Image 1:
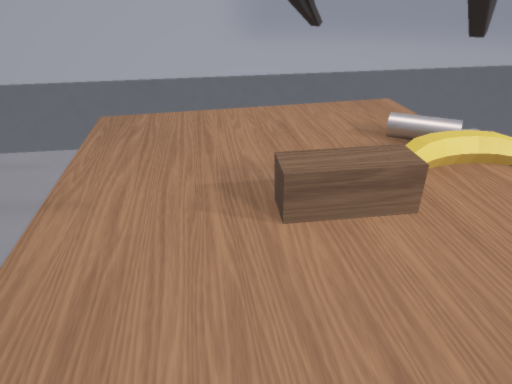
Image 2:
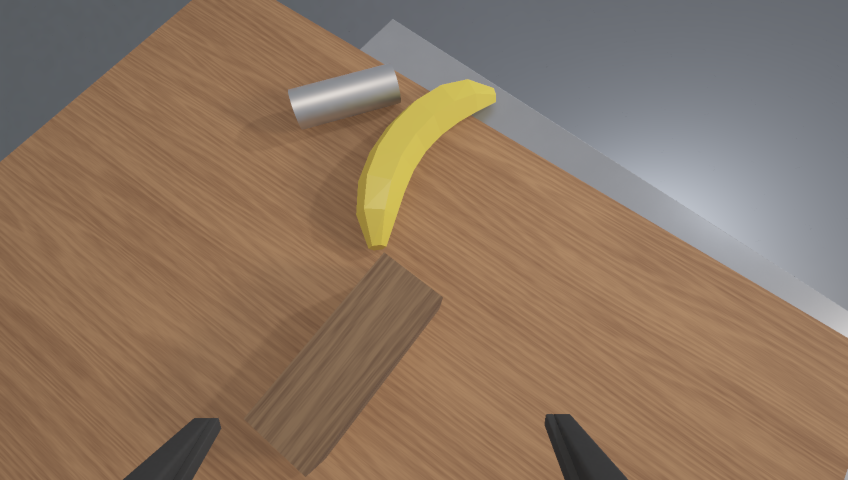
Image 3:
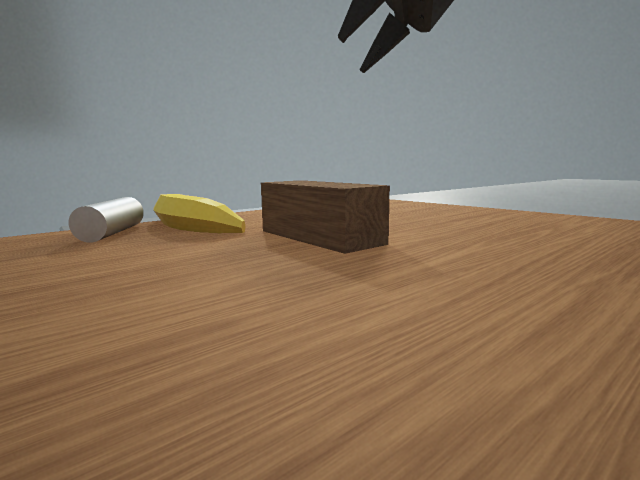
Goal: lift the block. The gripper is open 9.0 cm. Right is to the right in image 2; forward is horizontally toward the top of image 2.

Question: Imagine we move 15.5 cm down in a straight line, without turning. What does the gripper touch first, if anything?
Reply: The block
